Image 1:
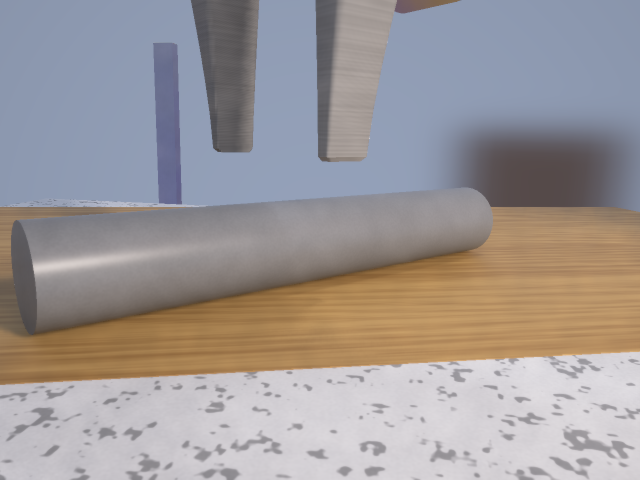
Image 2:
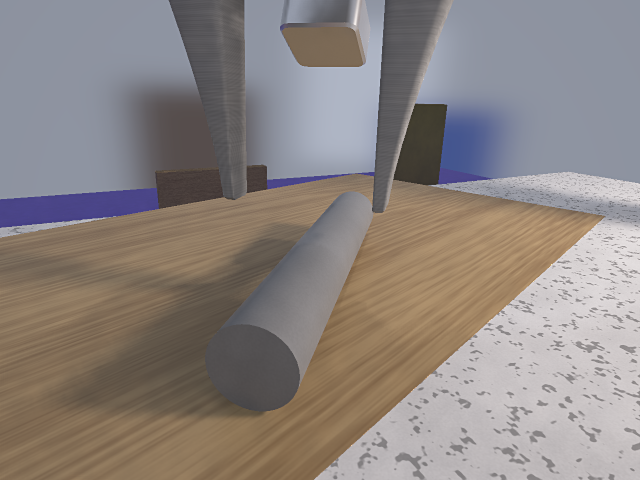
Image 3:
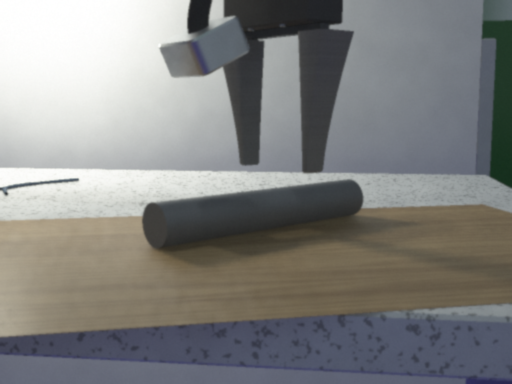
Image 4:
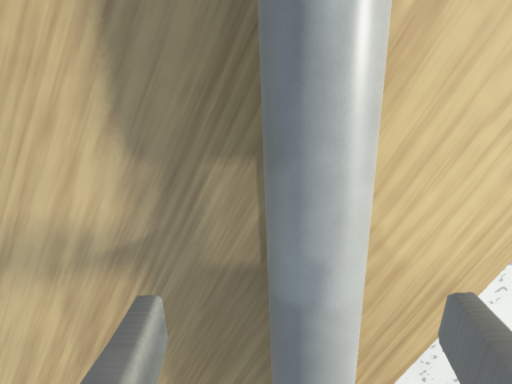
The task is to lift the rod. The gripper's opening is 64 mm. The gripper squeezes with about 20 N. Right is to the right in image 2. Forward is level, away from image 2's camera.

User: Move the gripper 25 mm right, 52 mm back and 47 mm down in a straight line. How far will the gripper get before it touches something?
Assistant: About 49 mm
